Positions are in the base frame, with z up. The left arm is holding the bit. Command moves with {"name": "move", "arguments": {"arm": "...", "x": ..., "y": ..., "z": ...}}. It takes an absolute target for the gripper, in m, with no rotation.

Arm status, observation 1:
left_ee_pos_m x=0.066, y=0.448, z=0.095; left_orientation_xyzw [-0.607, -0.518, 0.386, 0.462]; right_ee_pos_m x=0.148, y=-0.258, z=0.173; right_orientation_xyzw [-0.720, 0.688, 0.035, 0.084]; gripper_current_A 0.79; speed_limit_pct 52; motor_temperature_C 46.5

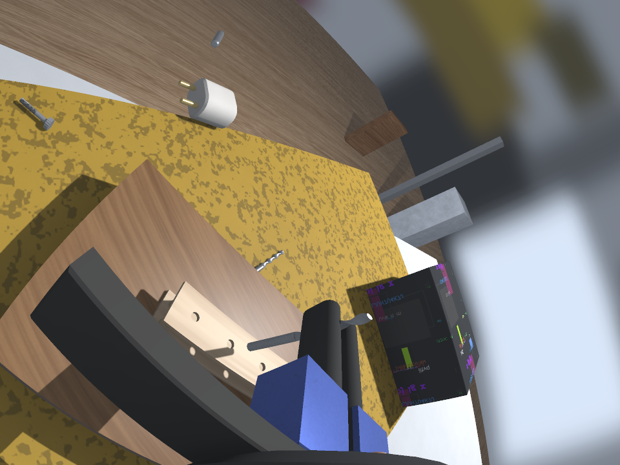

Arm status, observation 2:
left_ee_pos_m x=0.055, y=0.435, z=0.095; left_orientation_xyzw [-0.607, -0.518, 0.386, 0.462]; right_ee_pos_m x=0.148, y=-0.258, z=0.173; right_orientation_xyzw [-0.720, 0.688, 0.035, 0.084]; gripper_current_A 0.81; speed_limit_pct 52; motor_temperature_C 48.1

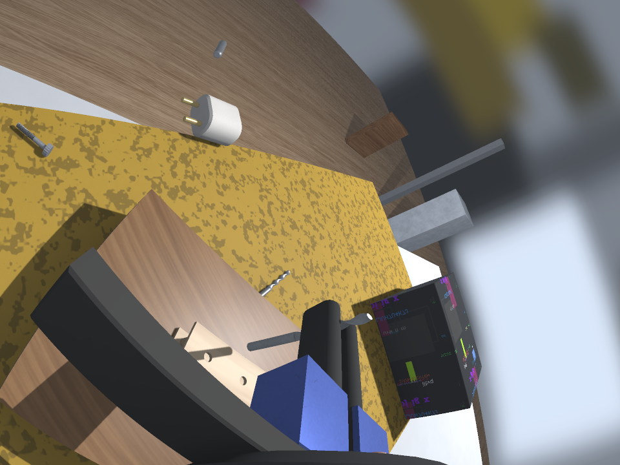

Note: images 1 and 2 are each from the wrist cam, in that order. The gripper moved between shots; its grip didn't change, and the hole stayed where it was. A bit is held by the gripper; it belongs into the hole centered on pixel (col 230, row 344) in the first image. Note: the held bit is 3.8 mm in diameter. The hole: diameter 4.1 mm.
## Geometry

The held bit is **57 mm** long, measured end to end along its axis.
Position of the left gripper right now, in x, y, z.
x=0.055, y=0.435, z=0.095
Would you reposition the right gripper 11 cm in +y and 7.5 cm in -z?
{"name": "move", "arguments": {"arm": "right", "x": 0.148, "y": -0.148, "z": 0.098}}
